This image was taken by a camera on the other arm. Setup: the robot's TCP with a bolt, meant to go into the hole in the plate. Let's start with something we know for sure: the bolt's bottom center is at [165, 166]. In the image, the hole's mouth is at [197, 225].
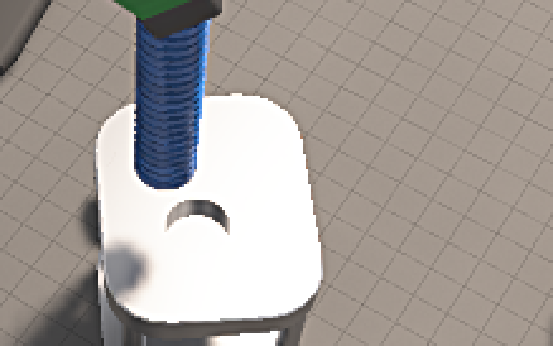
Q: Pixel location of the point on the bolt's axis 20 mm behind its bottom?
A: [168, 99]
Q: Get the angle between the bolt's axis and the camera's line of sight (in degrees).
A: 35
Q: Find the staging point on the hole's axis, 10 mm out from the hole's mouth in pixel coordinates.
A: [200, 198]
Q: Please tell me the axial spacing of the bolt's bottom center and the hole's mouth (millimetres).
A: 20.6
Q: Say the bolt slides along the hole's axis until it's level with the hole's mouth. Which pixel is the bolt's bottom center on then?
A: [162, 225]
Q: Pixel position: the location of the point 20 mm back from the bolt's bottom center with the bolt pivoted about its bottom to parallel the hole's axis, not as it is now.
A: [169, 101]
